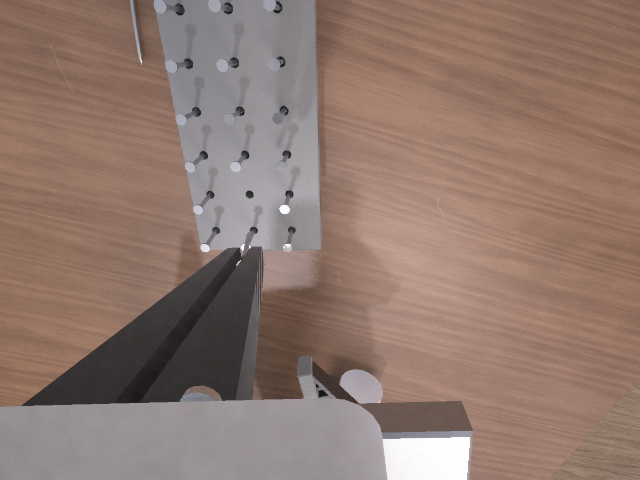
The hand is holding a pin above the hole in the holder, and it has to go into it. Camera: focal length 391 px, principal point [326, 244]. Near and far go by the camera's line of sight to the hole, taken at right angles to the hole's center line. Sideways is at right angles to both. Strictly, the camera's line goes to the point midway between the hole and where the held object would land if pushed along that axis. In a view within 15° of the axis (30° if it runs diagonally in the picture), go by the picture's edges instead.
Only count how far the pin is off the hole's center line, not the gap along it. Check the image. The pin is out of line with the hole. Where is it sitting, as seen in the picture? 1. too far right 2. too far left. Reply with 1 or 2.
1

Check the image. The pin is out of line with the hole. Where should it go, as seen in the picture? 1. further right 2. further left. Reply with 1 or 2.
2

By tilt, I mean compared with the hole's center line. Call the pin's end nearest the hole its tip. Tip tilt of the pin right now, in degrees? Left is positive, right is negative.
+5°

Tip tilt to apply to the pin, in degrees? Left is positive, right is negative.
-5°

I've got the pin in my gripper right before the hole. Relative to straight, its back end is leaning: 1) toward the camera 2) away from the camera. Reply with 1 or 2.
1

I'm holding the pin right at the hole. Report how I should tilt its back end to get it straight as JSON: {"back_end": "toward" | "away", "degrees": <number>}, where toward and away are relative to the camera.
{"back_end": "away", "degrees": 5}
